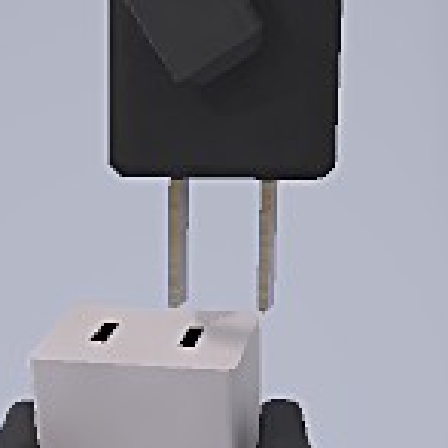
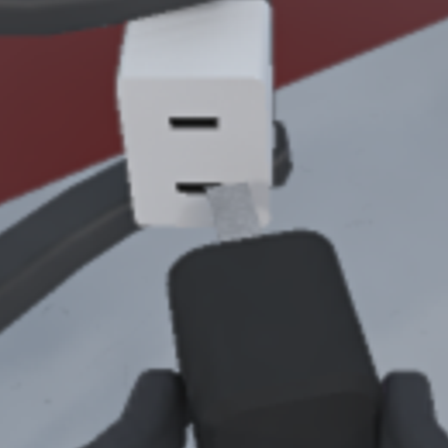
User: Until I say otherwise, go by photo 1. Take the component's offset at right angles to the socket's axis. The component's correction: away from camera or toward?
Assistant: Toward the camera.
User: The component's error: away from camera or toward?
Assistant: Away from the camera.
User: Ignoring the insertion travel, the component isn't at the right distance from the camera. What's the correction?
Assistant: Bring it closer to the camera.
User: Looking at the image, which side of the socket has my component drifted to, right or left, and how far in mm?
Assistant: Right, 10.5 mm
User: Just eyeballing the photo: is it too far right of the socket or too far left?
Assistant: It's too far right.
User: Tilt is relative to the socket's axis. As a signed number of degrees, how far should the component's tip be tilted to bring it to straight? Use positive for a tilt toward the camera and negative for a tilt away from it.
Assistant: -13°
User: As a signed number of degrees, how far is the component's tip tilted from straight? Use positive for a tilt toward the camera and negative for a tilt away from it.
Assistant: +13°
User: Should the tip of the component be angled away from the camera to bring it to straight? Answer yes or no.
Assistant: yes
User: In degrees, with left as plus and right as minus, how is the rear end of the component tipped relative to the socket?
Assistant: -3°
